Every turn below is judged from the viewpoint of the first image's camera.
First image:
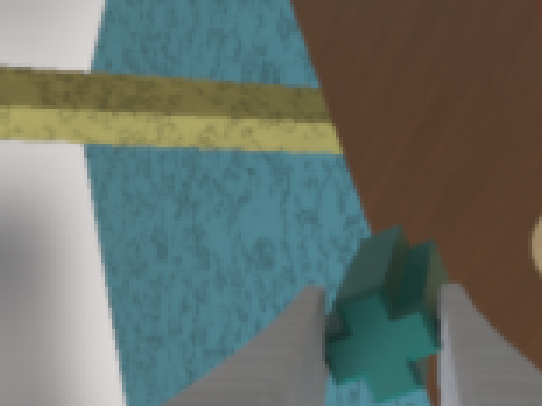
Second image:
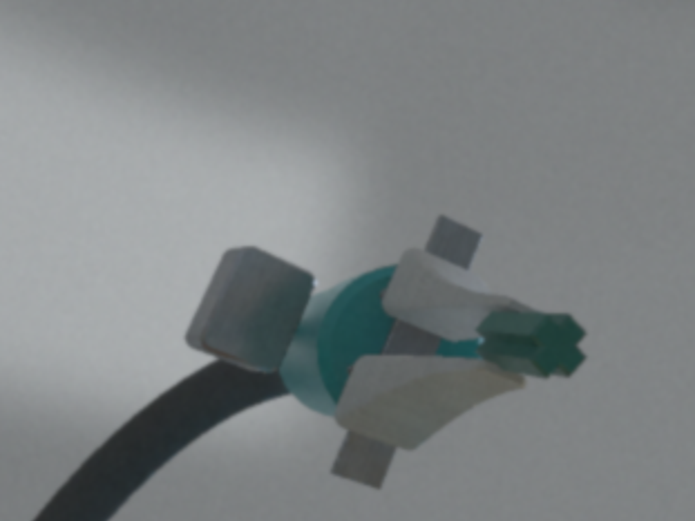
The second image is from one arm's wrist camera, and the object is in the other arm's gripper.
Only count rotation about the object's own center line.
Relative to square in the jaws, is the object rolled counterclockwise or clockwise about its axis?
counterclockwise
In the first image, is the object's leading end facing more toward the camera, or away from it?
away
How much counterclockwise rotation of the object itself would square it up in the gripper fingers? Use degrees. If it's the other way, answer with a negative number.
-22
